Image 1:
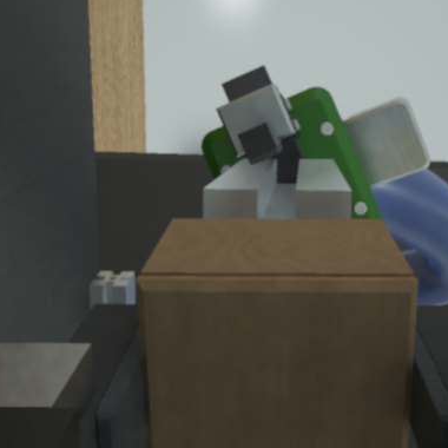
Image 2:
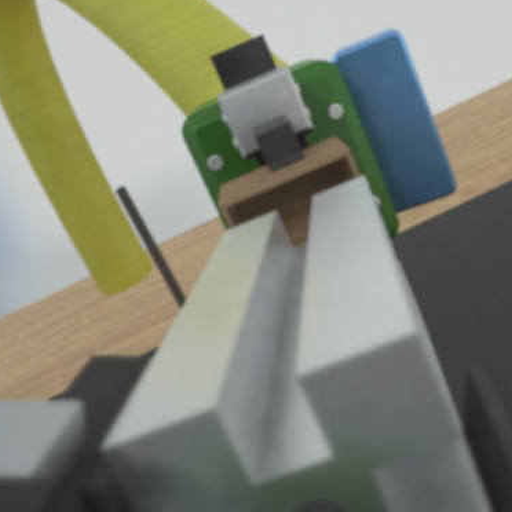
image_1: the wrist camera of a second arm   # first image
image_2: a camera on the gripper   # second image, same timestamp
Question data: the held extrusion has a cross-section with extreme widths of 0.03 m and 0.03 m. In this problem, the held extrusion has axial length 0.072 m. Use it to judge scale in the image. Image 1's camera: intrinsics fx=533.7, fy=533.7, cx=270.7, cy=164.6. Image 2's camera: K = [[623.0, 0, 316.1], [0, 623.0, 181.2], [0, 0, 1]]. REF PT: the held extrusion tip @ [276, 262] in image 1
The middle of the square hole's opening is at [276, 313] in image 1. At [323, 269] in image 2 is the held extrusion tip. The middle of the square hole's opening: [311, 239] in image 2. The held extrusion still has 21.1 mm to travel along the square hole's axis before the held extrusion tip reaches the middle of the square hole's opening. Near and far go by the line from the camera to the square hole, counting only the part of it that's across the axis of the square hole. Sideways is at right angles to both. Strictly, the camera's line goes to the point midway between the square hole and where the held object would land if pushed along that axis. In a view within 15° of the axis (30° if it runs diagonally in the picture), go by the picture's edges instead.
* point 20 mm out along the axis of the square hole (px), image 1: [276, 264]
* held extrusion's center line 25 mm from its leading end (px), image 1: [281, 234]
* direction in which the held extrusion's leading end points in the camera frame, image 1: [-0.06, 0.10, -0.99]
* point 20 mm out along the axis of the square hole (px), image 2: [321, 267]
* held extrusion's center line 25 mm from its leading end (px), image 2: [322, 320]
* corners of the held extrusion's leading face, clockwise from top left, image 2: [226, 230], [364, 175], [418, 307], [284, 357]
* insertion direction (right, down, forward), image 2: [-0.12, -0.20, 0.97]
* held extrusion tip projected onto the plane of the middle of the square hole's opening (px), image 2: [311, 239]
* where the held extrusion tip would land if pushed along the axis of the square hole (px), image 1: [276, 312]

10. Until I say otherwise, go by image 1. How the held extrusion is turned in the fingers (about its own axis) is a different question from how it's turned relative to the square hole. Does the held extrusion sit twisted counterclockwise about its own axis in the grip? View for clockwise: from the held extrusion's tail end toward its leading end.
yes

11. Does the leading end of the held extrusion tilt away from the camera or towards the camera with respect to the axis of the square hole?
towards

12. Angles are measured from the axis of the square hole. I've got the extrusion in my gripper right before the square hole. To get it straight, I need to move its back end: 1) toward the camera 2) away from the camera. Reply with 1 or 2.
1

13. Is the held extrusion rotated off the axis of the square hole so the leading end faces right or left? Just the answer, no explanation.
left

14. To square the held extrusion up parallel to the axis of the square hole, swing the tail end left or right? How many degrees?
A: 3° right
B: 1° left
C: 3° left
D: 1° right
C

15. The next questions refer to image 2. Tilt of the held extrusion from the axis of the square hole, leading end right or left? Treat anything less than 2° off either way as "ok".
right

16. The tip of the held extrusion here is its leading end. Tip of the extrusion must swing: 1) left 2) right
1
